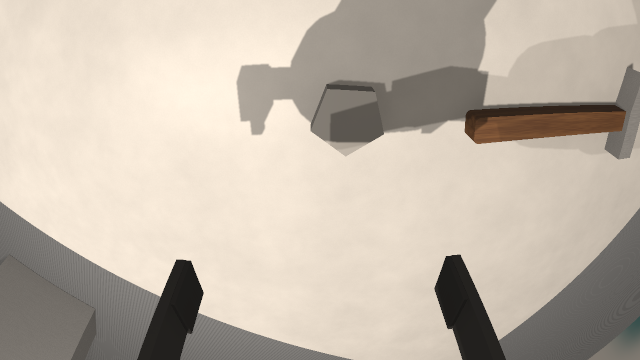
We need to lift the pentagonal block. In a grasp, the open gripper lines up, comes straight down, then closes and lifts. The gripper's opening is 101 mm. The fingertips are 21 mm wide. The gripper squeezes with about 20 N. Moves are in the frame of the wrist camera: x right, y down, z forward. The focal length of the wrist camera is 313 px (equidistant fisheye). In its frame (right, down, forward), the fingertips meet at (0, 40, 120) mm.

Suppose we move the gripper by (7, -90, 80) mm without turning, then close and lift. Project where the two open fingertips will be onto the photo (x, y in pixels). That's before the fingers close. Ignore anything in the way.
(253, 105) and (404, 104)

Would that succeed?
Yes.
